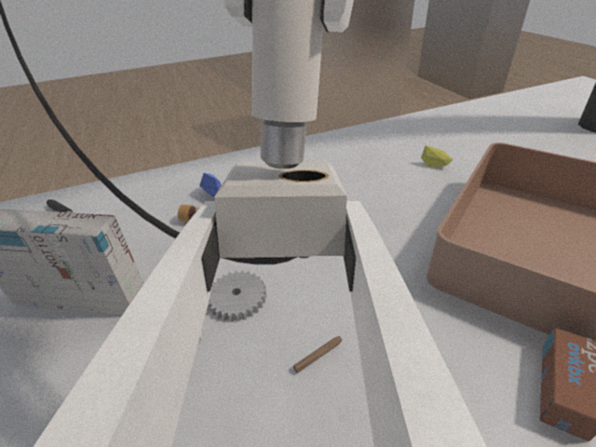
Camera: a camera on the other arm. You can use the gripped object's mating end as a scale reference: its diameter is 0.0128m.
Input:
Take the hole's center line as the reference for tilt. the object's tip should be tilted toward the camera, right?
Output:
yes
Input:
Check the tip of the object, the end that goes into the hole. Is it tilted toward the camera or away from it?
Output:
Away from it
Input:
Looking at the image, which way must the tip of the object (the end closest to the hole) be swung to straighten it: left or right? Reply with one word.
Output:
right
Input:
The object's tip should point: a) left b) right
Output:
b
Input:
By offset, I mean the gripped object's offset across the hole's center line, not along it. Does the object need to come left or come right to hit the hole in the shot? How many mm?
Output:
Right, 6 mm
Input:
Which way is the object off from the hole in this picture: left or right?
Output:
left
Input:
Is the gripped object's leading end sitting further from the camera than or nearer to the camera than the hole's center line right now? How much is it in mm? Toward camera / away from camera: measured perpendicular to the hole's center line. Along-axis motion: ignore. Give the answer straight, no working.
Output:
further, 1 mm
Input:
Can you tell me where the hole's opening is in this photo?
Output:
(303,175)
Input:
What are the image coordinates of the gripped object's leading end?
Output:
(281,164)
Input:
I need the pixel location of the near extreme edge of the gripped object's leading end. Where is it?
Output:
(281,169)
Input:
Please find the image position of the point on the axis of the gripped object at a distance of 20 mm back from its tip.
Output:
(285,93)
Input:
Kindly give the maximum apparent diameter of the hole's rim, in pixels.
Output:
44 px
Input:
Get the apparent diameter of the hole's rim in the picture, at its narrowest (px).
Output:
11 px
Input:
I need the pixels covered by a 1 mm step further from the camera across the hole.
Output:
0.9
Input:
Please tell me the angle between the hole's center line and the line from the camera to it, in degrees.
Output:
75 degrees
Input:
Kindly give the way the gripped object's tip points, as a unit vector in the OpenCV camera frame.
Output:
[-0.06, 0.91, 0.42]
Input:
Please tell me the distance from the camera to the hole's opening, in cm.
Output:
11.2 cm
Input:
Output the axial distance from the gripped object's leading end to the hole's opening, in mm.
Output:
3 mm
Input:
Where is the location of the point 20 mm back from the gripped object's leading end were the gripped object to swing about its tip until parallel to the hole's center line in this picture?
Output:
(280,93)
